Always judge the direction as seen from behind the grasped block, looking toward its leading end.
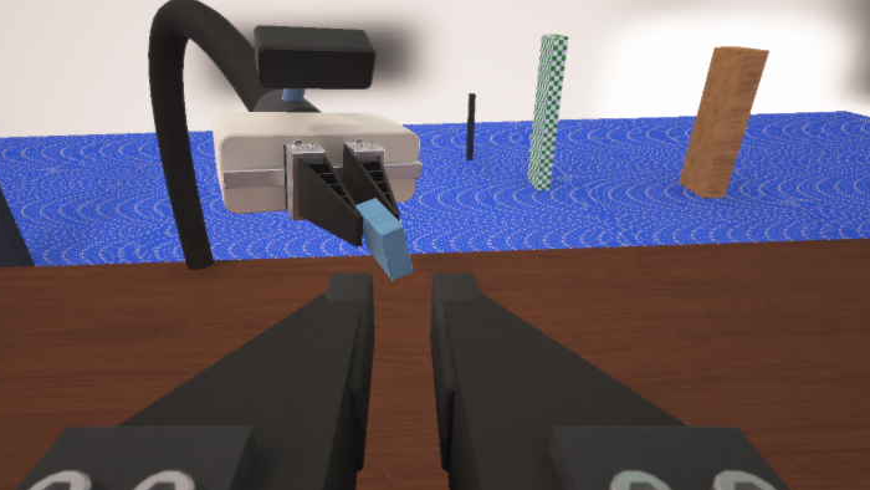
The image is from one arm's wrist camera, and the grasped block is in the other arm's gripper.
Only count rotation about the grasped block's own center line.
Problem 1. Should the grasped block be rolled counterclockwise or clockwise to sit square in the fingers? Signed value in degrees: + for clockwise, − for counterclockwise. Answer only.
-17
